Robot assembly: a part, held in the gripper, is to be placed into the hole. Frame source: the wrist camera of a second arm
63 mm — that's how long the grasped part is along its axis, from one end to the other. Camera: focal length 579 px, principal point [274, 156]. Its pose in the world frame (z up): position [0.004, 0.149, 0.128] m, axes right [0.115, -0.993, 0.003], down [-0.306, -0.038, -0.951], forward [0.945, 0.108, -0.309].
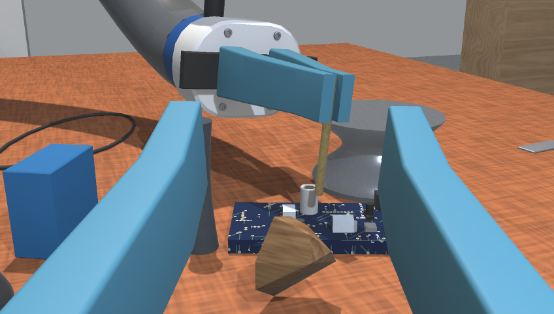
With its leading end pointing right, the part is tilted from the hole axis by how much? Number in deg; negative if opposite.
-5.0
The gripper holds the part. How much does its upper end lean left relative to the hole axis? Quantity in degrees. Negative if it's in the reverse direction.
-5.0
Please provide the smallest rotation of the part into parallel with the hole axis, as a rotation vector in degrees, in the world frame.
[-5, -3, 0]
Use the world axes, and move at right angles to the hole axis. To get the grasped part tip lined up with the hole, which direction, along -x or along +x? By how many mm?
12 mm +x
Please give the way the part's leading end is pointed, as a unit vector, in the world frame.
[-0.06, 0.09, -0.99]
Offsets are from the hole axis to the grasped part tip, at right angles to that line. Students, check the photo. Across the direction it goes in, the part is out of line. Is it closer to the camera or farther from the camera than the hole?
Closer
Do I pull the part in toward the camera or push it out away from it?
Push it out away from the camera, 12 mm.
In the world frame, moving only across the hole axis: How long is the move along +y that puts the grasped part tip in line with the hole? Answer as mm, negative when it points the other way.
5
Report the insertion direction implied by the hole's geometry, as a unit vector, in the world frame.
[0.00, 0.00, -1.00]
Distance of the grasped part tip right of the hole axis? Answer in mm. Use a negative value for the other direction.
5
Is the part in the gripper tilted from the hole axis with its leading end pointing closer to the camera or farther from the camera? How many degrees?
3.3° closer
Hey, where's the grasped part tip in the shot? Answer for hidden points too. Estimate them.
[318, 194]
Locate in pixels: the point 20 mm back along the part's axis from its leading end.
[322, 157]
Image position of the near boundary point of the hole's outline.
[309, 188]
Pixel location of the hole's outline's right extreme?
[315, 186]
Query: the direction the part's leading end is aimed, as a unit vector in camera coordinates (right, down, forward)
[-0.09, 0.96, 0.26]
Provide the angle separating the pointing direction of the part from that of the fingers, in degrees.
90.0
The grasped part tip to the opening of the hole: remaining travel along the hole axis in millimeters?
0 mm
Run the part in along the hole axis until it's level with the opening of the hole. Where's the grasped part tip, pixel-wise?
[318, 195]
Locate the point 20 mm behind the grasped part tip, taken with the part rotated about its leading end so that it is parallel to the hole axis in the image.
[319, 158]
